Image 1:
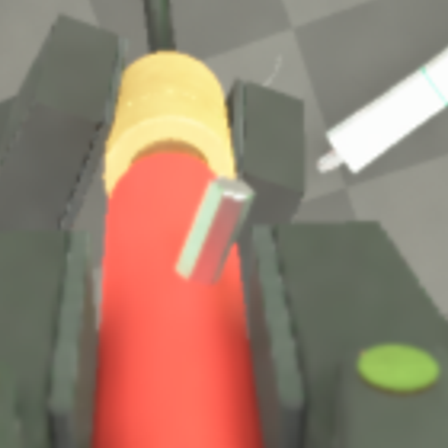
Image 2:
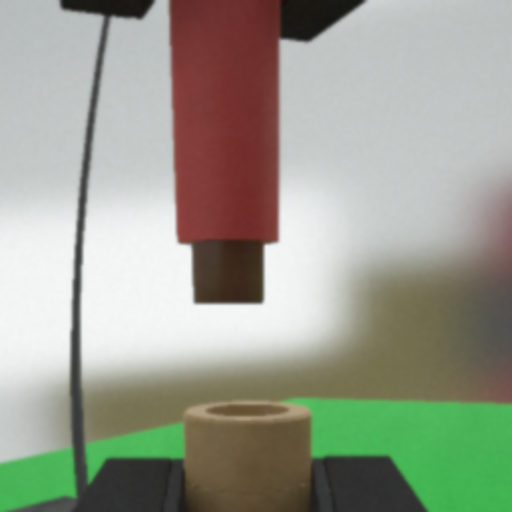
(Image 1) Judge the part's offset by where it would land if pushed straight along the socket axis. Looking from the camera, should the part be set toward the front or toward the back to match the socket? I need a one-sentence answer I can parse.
It should be set toward the back.
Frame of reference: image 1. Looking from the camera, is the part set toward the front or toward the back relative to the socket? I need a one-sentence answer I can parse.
It is set toward the front.
